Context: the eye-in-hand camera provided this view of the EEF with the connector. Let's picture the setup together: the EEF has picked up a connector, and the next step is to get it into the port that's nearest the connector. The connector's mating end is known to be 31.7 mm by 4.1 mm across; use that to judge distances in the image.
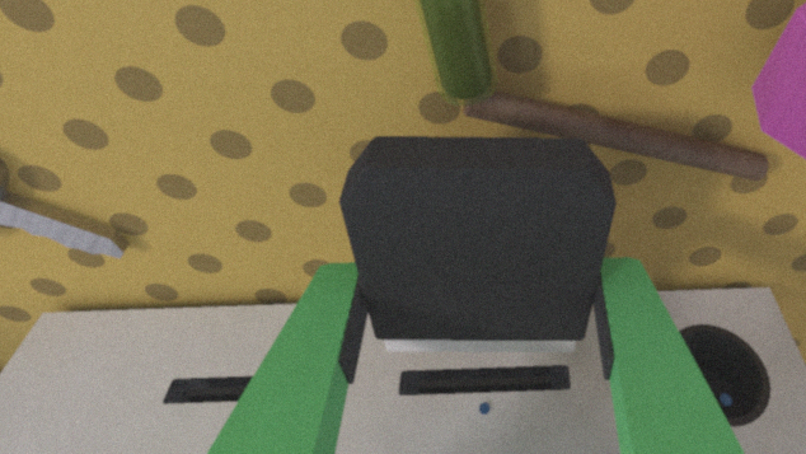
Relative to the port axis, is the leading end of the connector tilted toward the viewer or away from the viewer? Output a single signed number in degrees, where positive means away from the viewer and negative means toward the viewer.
1

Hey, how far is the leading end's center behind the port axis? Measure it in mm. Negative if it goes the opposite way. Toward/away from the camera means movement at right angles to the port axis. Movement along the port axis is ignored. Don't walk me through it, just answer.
-0.1

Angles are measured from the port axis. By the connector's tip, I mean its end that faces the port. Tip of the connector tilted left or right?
Left

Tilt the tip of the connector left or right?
Right

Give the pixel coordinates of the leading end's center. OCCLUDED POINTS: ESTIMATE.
(480, 341)

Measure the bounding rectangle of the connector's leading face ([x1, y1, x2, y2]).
[386, 329, 574, 353]

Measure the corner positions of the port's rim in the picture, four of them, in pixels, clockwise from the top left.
(400, 370), (568, 364), (571, 389), (397, 395)

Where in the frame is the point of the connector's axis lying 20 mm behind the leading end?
(479, 274)

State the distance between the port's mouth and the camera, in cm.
11.4 cm

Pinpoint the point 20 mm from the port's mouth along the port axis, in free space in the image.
(479, 324)

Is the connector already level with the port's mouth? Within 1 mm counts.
no

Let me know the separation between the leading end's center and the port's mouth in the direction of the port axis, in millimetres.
14.6

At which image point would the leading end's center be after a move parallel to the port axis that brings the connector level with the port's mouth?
(484, 380)
